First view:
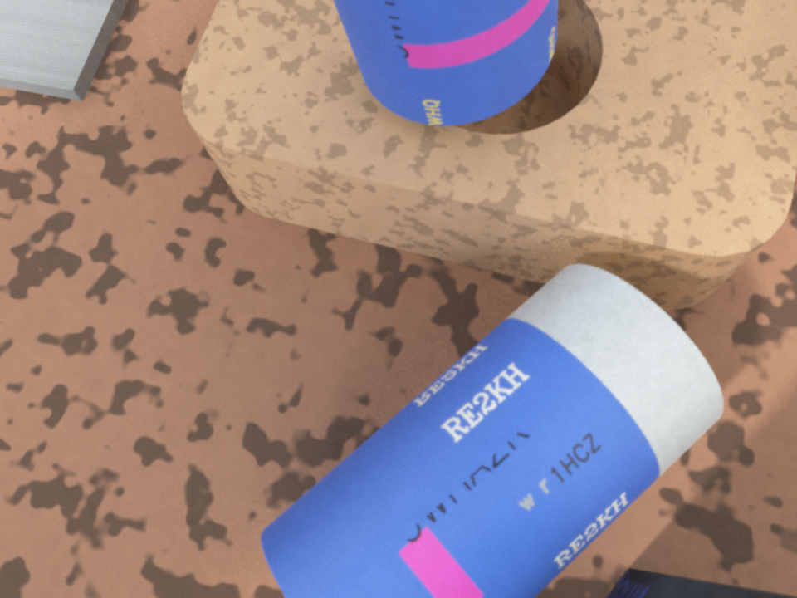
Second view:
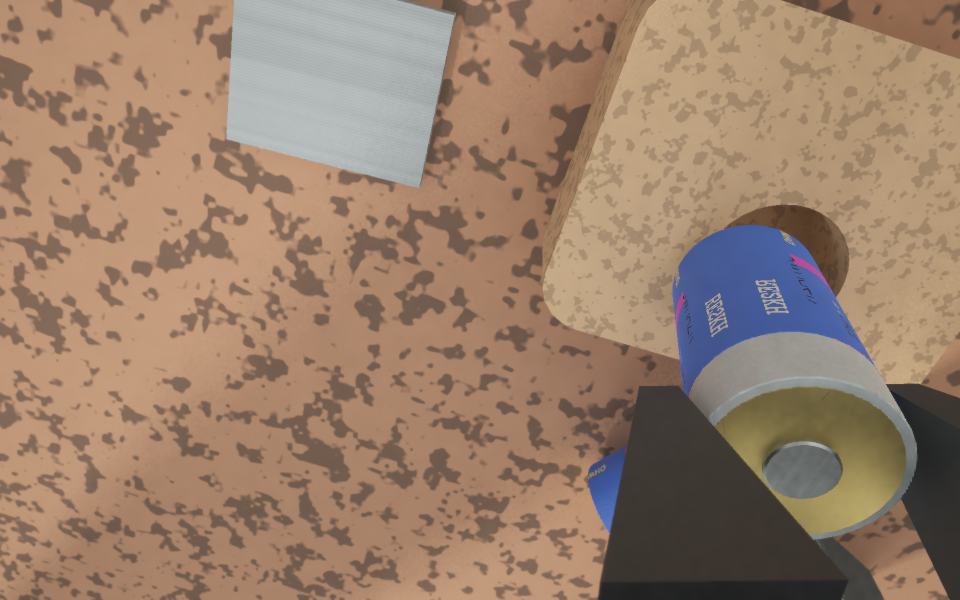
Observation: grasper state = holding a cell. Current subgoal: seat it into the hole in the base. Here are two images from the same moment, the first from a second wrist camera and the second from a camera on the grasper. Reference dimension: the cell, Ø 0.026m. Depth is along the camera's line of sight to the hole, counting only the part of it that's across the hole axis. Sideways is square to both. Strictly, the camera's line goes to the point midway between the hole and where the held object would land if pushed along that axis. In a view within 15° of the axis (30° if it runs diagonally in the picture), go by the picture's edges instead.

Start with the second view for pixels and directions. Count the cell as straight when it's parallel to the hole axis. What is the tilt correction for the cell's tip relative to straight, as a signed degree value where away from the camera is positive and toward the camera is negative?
-4.8°
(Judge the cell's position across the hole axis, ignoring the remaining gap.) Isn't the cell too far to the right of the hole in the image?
No
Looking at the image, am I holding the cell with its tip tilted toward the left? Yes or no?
No
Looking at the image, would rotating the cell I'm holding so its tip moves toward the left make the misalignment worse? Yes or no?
No
